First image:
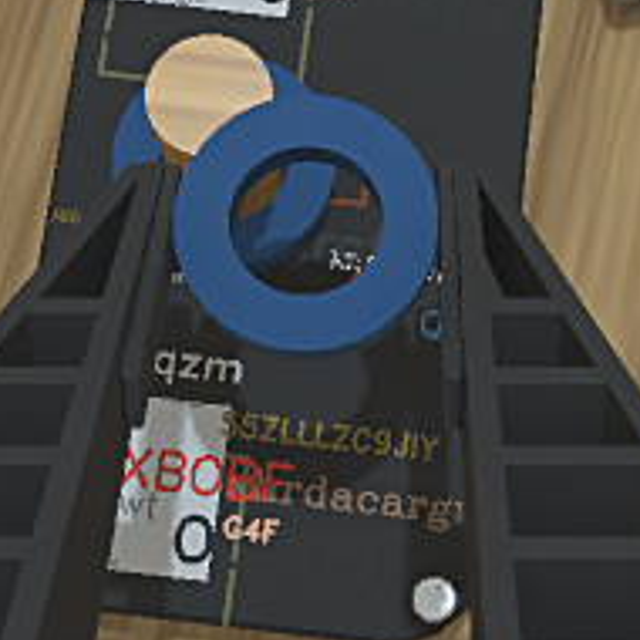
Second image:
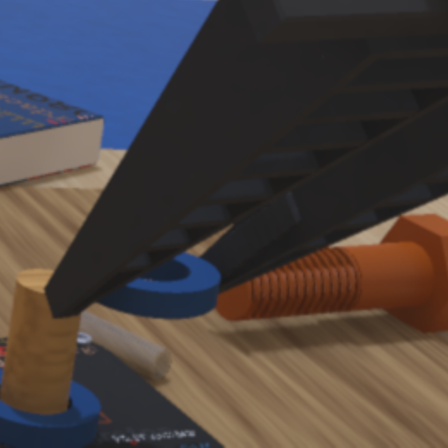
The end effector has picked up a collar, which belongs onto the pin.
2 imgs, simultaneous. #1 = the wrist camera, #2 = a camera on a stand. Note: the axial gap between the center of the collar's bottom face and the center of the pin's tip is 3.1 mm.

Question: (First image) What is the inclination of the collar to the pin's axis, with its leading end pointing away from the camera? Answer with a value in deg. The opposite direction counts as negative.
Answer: -1.4

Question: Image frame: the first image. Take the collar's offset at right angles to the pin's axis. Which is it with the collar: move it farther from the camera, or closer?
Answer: Move it farther from the camera, 17.2 mm.

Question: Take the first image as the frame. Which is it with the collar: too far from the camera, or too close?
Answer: Too close to the camera, 17.2 mm.
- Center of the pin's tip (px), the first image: (208, 94)
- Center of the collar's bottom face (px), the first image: (308, 234)
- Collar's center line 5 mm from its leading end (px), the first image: (306, 220)
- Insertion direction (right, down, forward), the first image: [-0.02, 0.28, 0.96]
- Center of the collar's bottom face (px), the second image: (146, 293)
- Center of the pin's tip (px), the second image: (50, 282)
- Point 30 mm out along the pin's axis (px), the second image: (73, 130)
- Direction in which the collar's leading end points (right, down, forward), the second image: [-0.10, 0.98, 0.17]
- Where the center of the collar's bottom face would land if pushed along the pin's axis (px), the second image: (144, 308)
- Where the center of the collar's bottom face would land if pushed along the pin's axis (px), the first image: (309, 241)

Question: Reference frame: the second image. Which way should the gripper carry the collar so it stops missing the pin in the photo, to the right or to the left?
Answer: It should carry it to the left.

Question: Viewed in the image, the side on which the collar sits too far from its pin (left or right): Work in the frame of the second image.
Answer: Right
